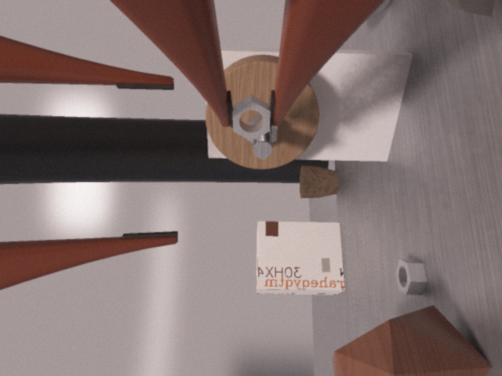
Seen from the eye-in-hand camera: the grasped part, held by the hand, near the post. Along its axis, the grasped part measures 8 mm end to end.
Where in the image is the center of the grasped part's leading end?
(251, 114)

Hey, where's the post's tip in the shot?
(262, 150)

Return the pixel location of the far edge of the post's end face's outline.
(262, 159)

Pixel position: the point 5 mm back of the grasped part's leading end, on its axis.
(251, 118)

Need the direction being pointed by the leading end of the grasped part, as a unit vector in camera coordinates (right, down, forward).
[0.00, -0.54, 0.84]

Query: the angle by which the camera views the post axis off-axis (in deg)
26 deg

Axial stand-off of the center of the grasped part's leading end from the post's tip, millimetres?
4.9 mm

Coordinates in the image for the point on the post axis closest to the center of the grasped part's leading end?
(263, 154)

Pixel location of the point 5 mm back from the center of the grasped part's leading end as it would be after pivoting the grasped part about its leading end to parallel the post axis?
(251, 118)

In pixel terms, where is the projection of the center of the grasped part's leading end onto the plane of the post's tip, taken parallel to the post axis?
(251, 110)

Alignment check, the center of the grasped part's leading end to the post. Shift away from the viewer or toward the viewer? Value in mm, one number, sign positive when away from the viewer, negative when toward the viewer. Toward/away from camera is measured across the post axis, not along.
20.7

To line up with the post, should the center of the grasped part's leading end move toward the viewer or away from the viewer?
away

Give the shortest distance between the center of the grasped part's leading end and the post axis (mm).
21.3 mm
